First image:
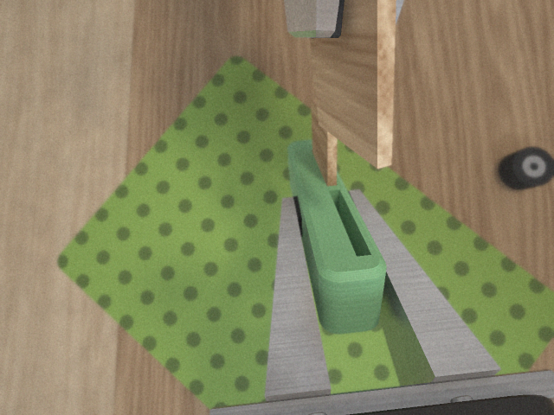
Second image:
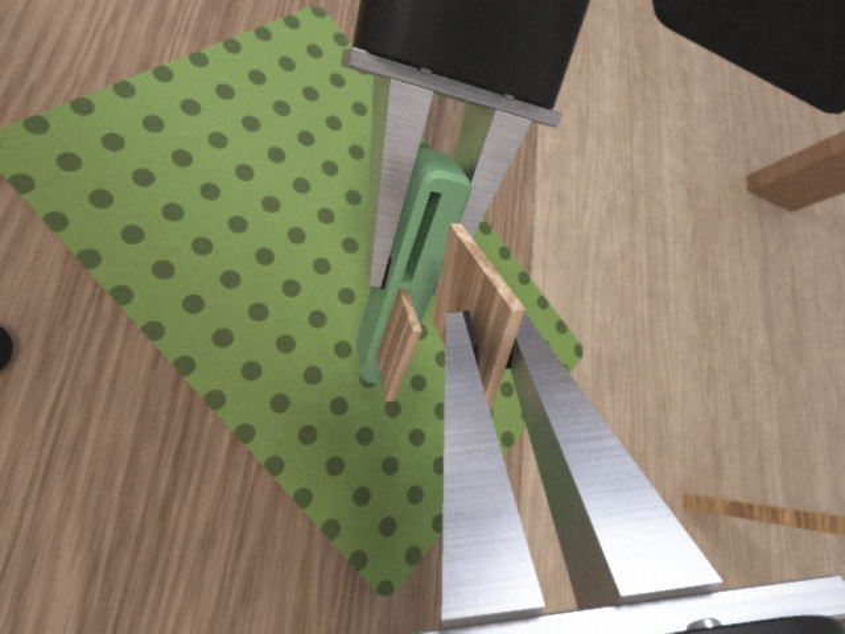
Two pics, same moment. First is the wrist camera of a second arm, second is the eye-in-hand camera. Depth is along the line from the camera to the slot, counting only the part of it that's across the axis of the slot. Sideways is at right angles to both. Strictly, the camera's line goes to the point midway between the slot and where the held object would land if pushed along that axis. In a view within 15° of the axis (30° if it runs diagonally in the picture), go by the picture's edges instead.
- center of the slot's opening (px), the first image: x=346, y=217
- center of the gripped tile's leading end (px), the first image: x=348, y=141
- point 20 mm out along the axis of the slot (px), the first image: x=348, y=167
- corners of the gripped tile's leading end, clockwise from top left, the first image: x=318, y=125, x=328, y=122, x=391, y=165, x=377, y=169
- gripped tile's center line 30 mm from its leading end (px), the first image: x=342, y=28
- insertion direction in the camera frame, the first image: [0.09, 0.84, 0.54]
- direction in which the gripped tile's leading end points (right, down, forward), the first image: [0.18, 0.83, 0.54]
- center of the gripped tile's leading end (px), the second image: x=445, y=275
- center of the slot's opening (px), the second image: x=420, y=239
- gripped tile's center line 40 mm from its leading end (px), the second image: x=491, y=352
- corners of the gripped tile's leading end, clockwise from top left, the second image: x=449, y=223, x=460, y=223, x=441, y=319, x=432, y=320
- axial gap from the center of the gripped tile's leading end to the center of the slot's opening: 30 mm
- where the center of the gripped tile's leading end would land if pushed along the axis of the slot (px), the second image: x=425, y=233
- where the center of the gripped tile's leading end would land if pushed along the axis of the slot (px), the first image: x=345, y=222
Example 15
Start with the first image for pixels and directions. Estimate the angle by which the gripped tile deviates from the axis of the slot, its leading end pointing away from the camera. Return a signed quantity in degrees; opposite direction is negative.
1
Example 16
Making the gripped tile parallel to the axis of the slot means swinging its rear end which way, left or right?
right
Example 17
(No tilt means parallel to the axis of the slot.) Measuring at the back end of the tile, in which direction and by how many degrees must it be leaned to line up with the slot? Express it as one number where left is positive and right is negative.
-5°
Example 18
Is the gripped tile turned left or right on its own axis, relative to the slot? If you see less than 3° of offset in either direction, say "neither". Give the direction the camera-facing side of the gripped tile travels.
right
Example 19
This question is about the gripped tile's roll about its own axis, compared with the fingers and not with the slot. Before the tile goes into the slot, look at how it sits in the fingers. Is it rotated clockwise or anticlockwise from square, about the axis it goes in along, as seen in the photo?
It's rotated clockwise from square.
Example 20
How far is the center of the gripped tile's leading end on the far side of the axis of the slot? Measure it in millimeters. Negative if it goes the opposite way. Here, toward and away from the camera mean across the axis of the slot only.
-3
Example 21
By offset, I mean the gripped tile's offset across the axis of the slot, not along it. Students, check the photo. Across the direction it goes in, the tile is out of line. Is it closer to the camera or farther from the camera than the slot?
Closer
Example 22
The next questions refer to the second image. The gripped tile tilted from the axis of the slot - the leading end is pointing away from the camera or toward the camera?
toward
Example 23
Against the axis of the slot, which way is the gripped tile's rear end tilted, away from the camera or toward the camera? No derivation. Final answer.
away
